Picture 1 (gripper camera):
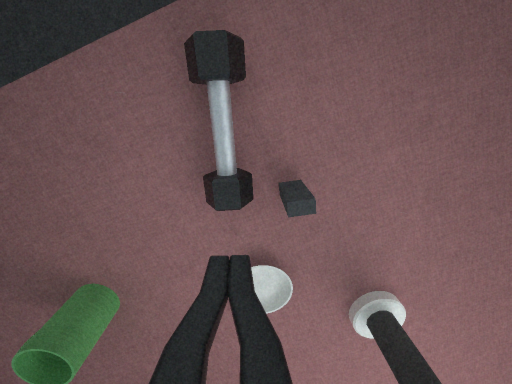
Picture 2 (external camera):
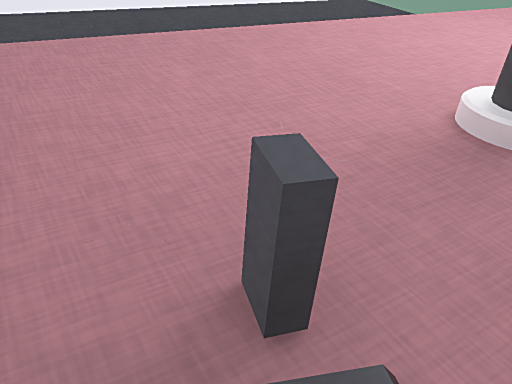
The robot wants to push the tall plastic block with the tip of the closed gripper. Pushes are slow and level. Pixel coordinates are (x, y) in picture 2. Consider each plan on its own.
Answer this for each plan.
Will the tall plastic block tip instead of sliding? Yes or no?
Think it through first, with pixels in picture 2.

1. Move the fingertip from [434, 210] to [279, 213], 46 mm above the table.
Center of mass: [281, 238]
The push is 46 mm up, and the edge of the base is 10 mm past the center of mass.
Tipping takes table friction over about 0.2, and most tables have more.
Answer: Yes

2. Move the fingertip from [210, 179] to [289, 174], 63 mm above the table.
Center of mass: [281, 238]
The push is 63 mm up, and the edge of the base is 9 mm past the center of mass.
Tipping takes table friction over about 0.1, and most tables have more.
Answer: Yes
